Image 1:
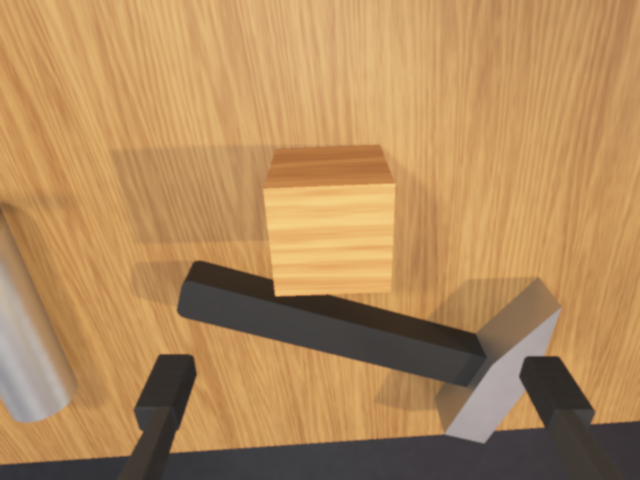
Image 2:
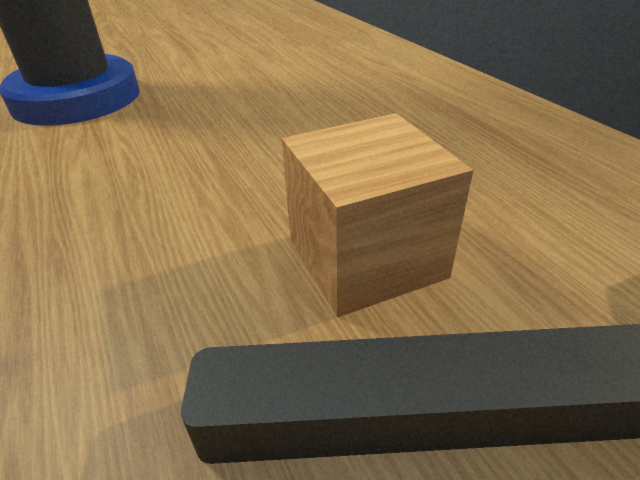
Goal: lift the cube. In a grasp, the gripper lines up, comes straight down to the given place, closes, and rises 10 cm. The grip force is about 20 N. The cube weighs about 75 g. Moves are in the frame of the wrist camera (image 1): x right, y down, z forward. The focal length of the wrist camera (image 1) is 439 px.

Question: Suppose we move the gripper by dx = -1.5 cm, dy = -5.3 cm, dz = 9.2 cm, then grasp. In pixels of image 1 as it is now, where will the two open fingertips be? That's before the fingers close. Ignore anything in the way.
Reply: (219, 201) and (402, 201)

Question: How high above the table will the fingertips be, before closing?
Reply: 1.2 cm

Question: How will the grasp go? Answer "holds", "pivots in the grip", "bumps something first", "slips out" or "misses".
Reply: holds

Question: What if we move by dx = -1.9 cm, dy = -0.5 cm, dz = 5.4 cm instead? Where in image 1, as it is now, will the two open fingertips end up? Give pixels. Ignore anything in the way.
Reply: (186, 313) and (409, 314)

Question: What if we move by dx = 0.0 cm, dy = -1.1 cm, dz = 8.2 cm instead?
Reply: (246, 289) and (438, 290)

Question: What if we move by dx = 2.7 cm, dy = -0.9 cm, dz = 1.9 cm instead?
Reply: (299, 320) and (580, 321)
